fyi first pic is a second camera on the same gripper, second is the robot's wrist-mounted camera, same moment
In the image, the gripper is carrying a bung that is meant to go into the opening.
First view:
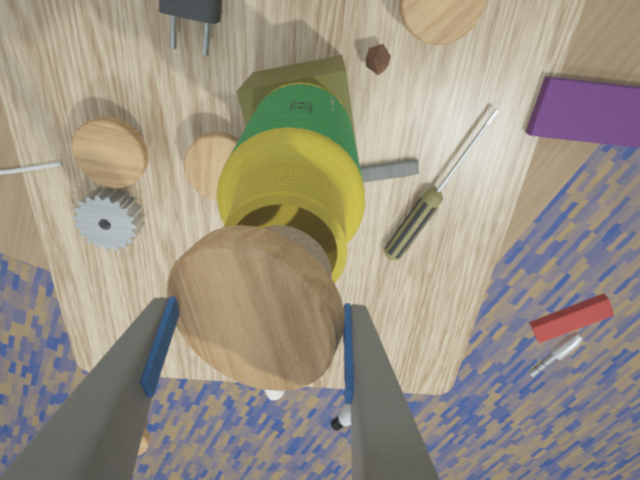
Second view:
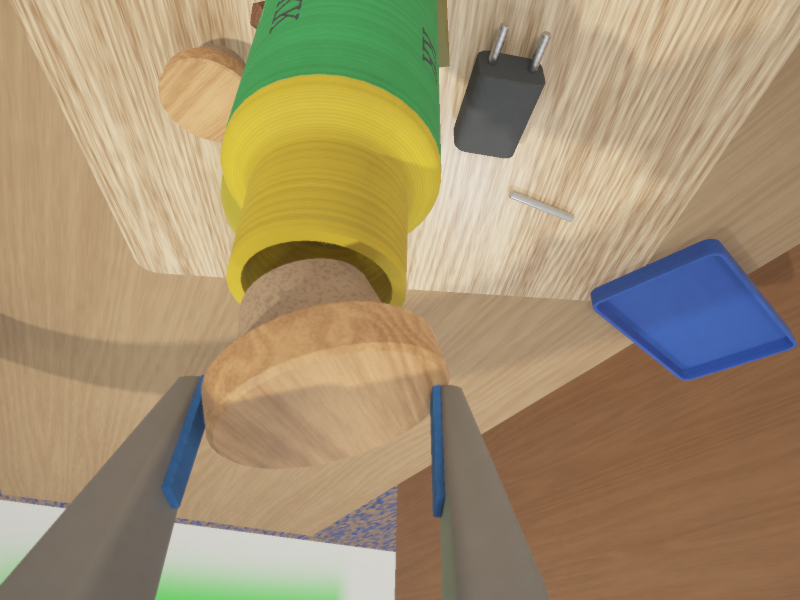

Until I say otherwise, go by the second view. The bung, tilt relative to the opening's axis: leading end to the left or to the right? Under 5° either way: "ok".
left
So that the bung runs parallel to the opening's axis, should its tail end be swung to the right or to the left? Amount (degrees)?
left, 18°
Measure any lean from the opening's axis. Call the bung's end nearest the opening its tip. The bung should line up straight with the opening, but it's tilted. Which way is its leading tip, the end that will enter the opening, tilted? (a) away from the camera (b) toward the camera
a
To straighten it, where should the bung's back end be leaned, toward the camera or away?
It should be leaned away from the camera.
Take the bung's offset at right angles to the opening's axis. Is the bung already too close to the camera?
Yes
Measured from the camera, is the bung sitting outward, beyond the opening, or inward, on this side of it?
Inward
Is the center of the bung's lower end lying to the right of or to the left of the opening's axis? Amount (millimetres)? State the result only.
left, 1.9 mm
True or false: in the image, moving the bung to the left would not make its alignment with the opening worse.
False
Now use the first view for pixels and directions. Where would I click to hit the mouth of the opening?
(283, 253)
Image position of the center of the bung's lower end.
(287, 266)
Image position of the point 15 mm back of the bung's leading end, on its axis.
(265, 296)
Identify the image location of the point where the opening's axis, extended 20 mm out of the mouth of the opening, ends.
(276, 294)
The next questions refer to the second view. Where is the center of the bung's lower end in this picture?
(306, 302)
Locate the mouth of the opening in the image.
(317, 290)
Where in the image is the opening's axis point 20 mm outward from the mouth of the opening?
(306, 373)
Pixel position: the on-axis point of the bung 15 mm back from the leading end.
(321, 362)
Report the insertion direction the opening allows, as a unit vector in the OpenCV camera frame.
[0.02, -0.82, 0.57]
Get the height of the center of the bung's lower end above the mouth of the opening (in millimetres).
4.3 mm
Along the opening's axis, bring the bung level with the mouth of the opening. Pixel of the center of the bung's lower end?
(308, 285)
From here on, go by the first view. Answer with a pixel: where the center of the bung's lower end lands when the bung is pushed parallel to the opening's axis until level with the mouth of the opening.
(288, 258)
